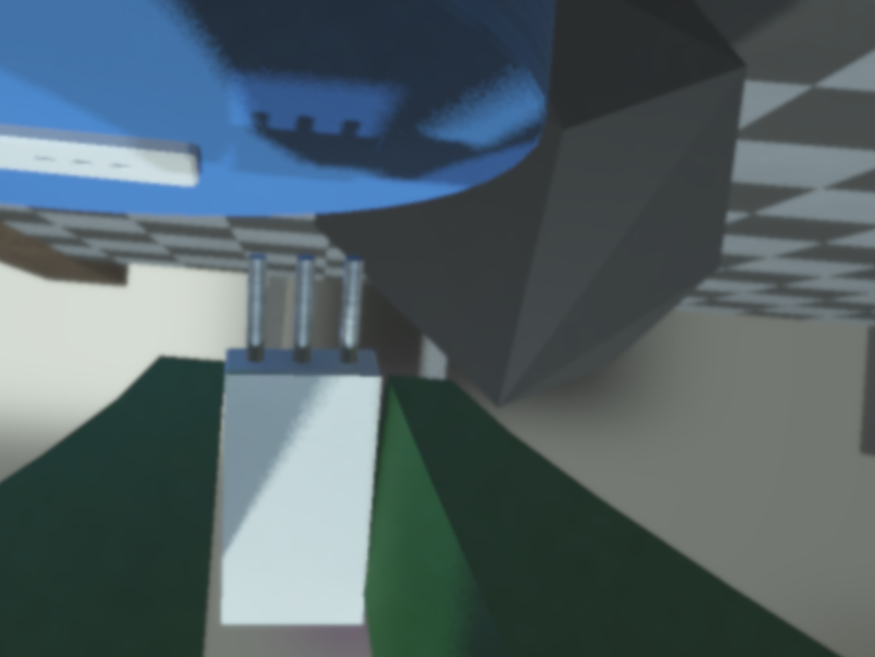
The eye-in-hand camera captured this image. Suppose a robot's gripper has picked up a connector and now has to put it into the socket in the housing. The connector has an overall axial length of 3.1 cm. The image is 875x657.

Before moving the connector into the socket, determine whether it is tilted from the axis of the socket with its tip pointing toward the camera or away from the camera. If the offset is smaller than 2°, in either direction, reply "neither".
toward
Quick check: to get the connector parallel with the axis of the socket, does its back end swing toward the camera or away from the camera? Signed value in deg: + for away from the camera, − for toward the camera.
-25
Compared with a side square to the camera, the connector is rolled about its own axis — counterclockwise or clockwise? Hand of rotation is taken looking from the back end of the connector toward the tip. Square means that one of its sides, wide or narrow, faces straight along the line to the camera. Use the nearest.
clockwise
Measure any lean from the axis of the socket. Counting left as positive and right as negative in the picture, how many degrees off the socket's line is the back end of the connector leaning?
-5°
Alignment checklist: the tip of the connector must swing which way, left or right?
right
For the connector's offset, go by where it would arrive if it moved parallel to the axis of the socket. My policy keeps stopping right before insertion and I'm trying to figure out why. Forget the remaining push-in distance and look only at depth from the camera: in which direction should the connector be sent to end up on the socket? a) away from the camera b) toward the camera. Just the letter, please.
a
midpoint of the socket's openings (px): (83, 163)
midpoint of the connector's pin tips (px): (306, 257)
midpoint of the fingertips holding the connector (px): (295, 462)
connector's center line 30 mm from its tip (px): (291, 598)
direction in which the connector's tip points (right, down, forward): [0.04, -0.92, -0.40]
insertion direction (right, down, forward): [0.08, -1.00, 0.03]
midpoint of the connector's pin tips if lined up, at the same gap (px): (74, 265)
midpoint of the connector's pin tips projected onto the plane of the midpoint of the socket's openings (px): (317, 126)
